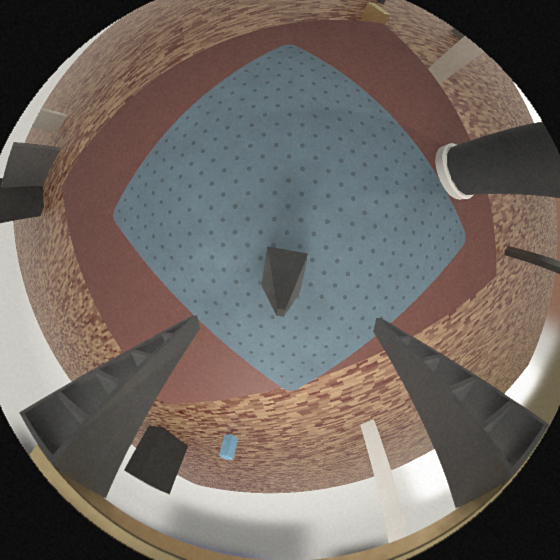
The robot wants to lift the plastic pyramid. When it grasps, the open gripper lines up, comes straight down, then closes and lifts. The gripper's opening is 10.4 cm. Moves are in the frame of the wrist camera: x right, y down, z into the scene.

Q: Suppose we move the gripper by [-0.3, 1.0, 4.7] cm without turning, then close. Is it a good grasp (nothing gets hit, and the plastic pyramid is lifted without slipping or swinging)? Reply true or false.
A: false

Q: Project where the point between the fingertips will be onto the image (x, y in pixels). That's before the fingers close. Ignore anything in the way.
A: [281, 325]

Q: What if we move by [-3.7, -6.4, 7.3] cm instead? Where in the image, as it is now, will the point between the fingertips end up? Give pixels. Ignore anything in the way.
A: [245, 239]

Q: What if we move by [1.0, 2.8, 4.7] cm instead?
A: [296, 345]
